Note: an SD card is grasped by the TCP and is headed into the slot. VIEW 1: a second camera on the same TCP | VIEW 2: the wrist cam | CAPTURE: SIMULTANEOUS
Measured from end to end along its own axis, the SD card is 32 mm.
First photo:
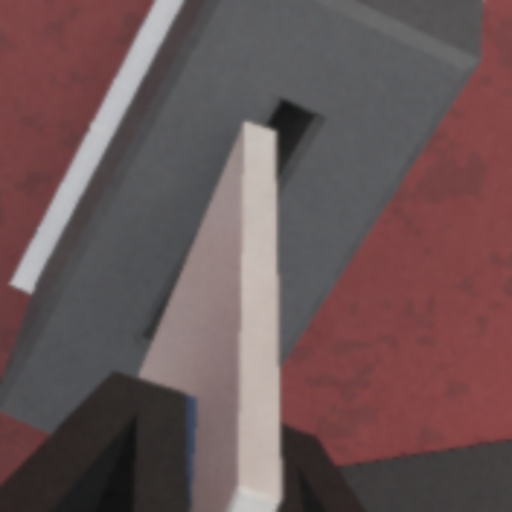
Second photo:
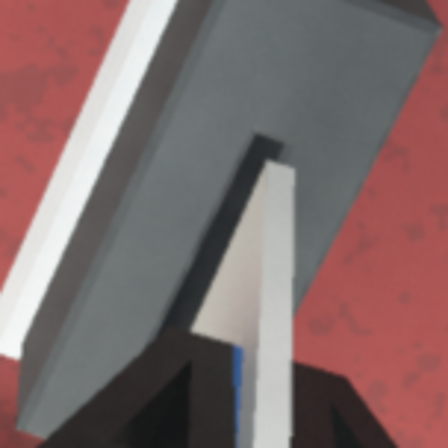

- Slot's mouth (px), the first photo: (223, 236)
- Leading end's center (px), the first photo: (198, 270)
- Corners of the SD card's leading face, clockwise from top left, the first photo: (244, 119), (274, 129), (155, 411), (126, 402)
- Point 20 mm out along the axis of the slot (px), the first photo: (169, 474)
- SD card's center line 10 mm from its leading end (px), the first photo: (192, 371)
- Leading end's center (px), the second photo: (227, 282)
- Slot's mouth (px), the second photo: (208, 268)
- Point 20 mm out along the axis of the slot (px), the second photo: (230, 414)
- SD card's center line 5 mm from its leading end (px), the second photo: (224, 322)
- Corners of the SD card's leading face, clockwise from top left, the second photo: (267, 159), (294, 167), (191, 391), (166, 384)
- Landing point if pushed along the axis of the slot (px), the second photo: (224, 263)
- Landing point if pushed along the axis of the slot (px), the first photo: (205, 239)

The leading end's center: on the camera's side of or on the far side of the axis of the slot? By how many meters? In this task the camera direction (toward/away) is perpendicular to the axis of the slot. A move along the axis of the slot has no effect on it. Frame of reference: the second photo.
0.000 m

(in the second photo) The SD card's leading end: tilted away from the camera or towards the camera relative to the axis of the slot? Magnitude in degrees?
5.6 degrees towards

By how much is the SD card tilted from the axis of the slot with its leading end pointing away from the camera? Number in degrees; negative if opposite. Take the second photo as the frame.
-5.6

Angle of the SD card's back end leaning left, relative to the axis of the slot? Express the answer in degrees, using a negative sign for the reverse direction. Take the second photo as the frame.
8.4

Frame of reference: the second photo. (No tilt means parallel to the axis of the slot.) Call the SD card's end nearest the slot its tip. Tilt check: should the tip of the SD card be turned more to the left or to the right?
left

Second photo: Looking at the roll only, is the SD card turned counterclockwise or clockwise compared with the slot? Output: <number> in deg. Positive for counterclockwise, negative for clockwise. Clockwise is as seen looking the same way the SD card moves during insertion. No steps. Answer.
4.5

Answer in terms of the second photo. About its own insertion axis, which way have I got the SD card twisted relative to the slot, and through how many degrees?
Counterclockwise, through 4.5 degrees.

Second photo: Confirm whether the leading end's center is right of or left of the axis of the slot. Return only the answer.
Right

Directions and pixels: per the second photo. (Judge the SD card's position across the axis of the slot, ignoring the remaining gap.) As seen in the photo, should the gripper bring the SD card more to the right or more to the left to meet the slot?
It should bring it more to the left.

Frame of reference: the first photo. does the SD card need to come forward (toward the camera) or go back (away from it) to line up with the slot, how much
forward, 1 mm

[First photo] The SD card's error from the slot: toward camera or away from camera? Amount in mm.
Away from camera, 1 mm.
